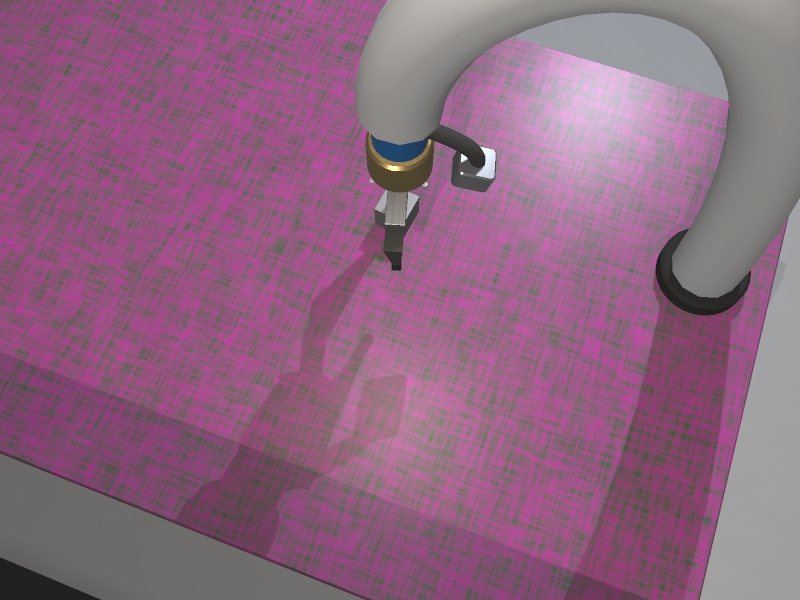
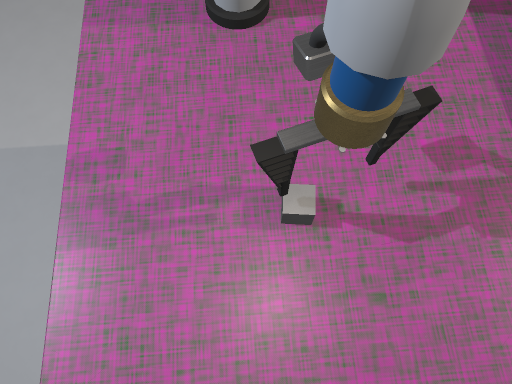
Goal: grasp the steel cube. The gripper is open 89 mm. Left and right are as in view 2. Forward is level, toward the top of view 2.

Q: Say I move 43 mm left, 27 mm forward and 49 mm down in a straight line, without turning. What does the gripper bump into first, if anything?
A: Nothing
